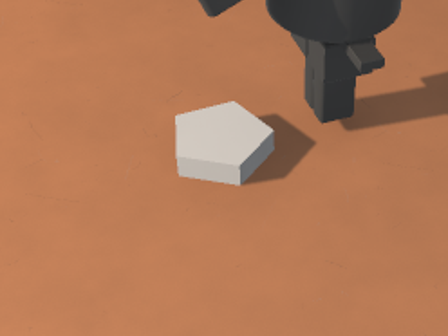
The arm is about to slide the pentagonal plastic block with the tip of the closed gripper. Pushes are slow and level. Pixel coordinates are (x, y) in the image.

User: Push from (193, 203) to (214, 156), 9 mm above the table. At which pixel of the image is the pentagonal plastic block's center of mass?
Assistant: (220, 143)

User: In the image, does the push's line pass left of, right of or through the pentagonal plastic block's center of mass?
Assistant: Through it

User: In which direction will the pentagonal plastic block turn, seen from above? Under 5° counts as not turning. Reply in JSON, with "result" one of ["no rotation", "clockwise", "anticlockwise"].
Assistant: {"result": "no rotation"}
